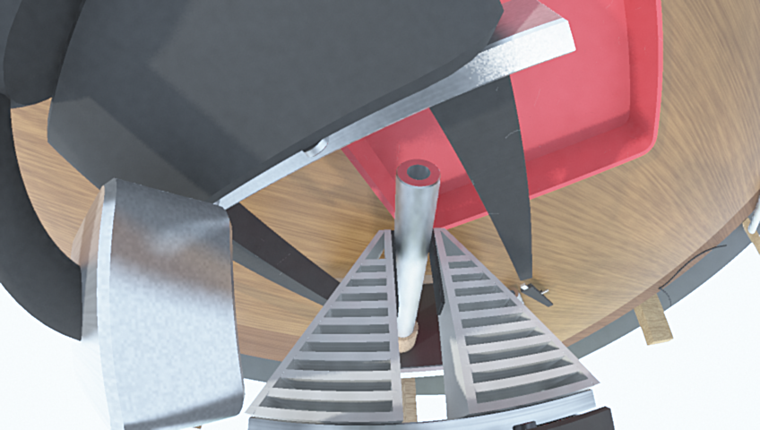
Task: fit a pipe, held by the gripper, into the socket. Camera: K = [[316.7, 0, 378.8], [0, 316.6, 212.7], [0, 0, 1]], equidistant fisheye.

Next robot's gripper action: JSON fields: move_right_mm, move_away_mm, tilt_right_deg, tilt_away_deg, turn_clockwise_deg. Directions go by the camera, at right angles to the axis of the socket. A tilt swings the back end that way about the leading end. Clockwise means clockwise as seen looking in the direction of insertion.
{"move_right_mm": 0.0, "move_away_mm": 0.2, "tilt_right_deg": 0, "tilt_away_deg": 0, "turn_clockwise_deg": 0}

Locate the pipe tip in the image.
[402, 327]

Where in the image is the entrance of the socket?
[402, 326]

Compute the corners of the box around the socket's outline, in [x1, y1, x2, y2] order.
[391, 316, 413, 337]

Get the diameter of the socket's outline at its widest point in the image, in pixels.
23 px

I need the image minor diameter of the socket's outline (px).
21 px

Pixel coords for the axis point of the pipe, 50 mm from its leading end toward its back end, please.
[407, 281]

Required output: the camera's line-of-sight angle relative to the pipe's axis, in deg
22°

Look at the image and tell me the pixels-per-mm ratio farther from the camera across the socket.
1.7

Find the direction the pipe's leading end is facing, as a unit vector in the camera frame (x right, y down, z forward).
[0.02, 0.67, 0.74]

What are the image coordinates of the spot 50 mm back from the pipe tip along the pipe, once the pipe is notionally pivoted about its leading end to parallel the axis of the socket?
[407, 281]

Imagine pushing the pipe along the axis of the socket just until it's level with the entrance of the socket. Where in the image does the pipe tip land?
[402, 327]
